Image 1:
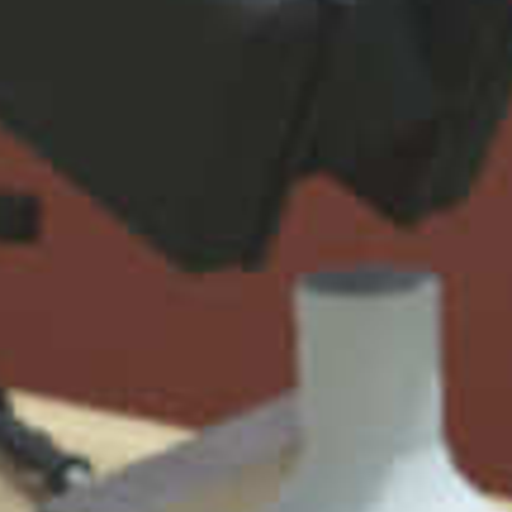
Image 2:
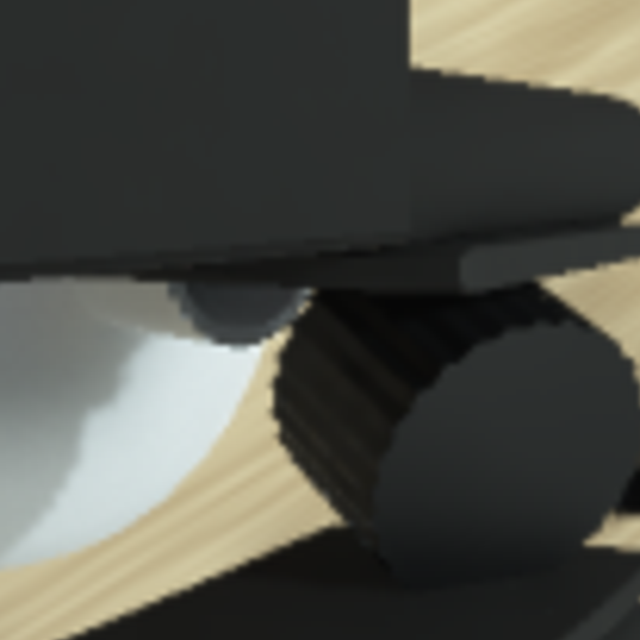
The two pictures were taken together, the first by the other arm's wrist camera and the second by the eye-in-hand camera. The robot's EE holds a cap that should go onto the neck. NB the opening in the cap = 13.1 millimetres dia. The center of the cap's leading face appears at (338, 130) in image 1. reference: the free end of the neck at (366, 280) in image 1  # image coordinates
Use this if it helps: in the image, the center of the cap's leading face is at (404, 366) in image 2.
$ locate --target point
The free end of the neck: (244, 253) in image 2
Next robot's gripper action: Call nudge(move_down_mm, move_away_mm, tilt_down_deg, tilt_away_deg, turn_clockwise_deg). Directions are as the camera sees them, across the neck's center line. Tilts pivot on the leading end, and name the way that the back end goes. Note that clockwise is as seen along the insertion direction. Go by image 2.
nudge(-5.8, -3.4, -22, 5, 0)

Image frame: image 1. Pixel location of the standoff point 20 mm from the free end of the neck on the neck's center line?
(358, 40)

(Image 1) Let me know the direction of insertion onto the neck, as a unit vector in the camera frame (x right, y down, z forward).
[0.03, 0.96, 0.28]

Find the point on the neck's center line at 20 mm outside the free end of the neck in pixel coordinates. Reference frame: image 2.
(442, 269)

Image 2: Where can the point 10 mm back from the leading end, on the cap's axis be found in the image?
(491, 447)

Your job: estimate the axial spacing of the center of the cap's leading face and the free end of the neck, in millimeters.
13.5 mm

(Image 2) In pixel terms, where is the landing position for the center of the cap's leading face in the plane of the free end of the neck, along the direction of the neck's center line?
(276, 346)

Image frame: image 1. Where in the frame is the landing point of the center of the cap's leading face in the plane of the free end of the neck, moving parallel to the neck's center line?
(345, 296)
